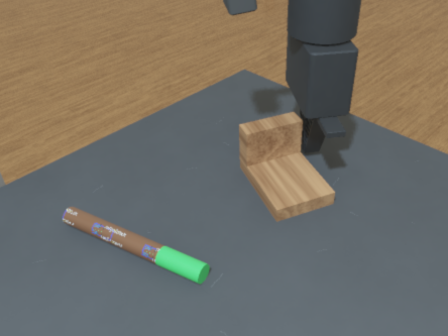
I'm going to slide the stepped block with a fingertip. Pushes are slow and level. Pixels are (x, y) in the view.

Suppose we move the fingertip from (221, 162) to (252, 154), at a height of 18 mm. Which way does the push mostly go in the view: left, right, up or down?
right

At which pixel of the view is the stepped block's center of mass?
(279, 164)

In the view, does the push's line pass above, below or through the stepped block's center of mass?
Above it

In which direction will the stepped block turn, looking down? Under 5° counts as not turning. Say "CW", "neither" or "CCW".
CW
